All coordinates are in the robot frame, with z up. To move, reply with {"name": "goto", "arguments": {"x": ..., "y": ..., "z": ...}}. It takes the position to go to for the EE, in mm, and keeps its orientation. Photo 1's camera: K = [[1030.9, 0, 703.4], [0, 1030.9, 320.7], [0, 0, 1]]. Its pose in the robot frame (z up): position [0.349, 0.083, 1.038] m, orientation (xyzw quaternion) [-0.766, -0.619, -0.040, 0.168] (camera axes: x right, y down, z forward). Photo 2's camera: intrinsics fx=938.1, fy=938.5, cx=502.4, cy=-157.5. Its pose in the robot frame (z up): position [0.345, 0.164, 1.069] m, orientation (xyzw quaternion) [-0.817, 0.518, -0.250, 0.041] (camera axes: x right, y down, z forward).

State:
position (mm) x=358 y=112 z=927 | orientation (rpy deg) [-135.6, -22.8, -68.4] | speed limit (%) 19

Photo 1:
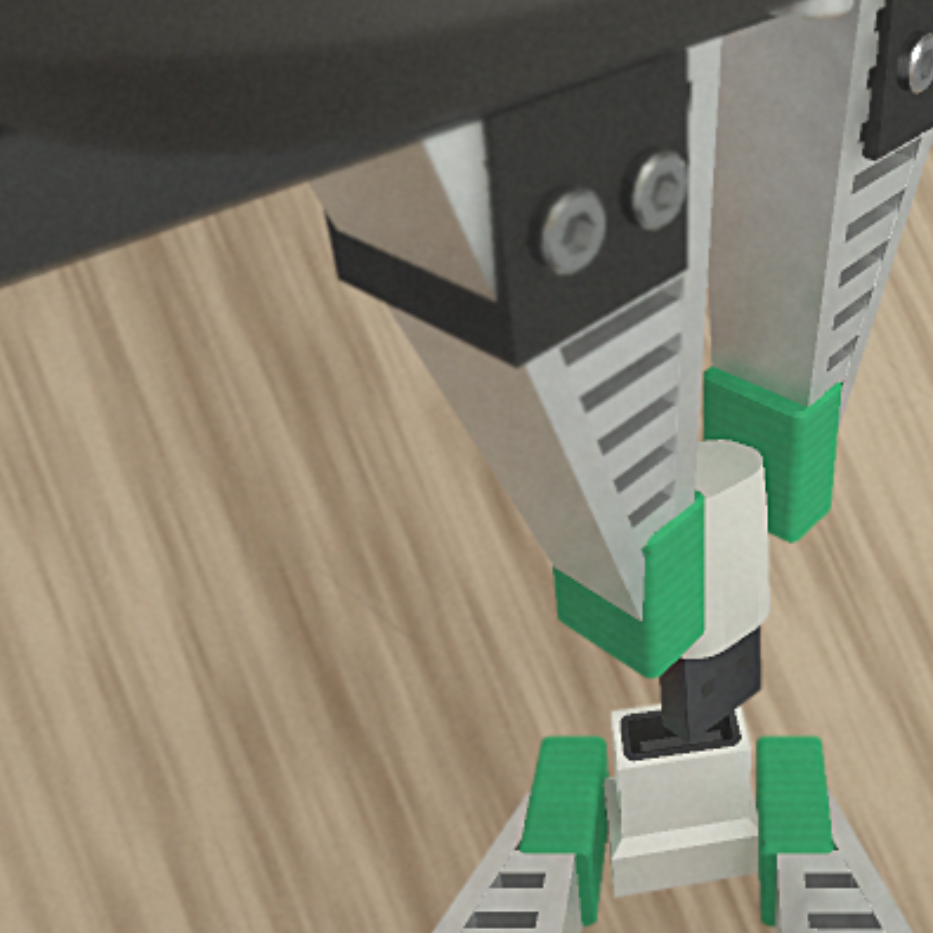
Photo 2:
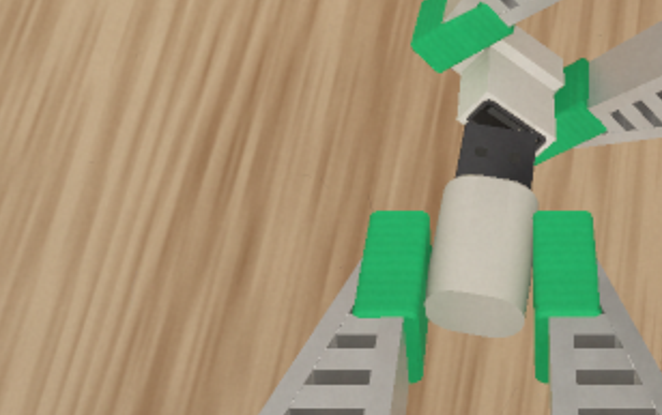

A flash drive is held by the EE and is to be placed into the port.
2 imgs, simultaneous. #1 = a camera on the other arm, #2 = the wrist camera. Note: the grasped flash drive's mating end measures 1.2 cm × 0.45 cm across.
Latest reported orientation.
[-135.6, -22.8, -68.4]

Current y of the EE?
112

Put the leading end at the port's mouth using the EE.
{"name": "goto", "arguments": {"x": 361, "y": 109, "z": 921}}
